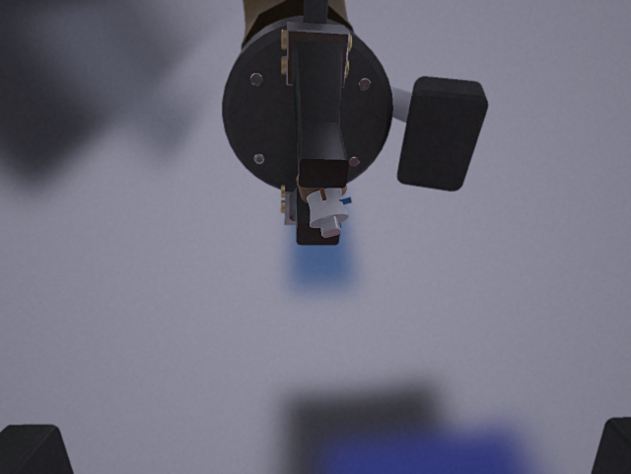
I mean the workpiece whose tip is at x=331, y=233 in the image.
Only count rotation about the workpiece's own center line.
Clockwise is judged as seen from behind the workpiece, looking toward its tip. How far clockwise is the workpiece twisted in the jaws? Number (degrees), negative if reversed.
+17.5
